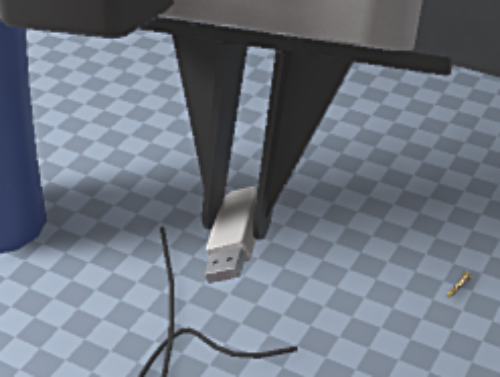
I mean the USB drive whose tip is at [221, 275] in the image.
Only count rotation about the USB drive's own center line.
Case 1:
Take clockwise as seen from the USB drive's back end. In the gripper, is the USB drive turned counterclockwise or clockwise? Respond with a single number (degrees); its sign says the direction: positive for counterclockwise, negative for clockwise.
-22
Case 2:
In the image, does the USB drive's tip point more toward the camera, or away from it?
toward
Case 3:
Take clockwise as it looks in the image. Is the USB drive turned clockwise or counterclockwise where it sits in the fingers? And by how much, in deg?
22° counterclockwise
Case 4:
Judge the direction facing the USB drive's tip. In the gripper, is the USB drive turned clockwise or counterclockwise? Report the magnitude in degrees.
22° counterclockwise
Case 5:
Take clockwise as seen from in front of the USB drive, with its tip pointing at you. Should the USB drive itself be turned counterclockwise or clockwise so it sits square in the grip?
clockwise
